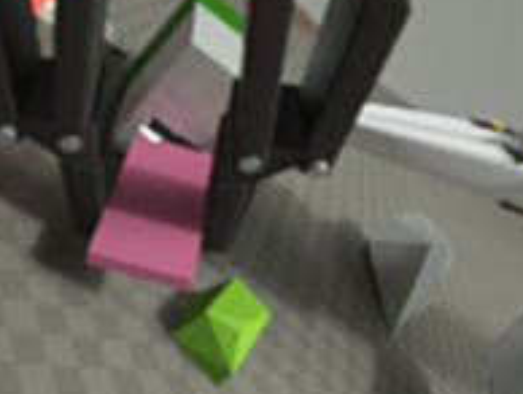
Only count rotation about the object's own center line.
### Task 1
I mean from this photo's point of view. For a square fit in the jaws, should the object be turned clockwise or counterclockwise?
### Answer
Counterclockwise
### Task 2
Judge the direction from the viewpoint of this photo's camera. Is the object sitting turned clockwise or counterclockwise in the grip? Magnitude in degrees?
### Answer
Clockwise, 8.4°
